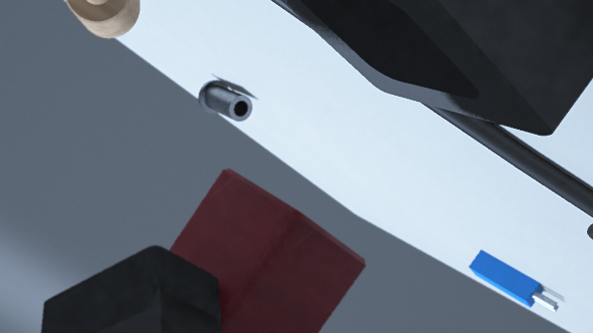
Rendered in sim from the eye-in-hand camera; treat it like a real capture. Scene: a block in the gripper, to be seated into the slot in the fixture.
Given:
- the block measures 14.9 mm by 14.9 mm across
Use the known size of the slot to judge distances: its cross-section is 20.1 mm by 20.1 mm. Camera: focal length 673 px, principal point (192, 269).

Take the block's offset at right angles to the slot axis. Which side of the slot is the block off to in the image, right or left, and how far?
Right, 2.8 mm

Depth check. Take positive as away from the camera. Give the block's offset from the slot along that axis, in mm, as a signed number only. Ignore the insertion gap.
-3.8

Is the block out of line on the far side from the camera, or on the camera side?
On the camera side, 3.8 mm.
